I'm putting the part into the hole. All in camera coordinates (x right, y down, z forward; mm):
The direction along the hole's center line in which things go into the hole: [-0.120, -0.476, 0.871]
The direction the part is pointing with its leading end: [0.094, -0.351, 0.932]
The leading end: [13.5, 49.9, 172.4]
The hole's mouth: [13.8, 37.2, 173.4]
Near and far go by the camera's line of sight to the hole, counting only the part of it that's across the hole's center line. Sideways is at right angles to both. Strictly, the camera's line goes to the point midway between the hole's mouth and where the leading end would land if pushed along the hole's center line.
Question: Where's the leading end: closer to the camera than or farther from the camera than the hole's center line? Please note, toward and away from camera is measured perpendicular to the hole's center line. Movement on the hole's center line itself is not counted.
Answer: farther
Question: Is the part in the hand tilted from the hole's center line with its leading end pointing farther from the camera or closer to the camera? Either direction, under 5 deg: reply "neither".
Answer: farther
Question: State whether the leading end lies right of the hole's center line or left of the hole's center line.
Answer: left
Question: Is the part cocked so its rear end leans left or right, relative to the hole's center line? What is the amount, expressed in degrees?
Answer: left, 10.0 deg
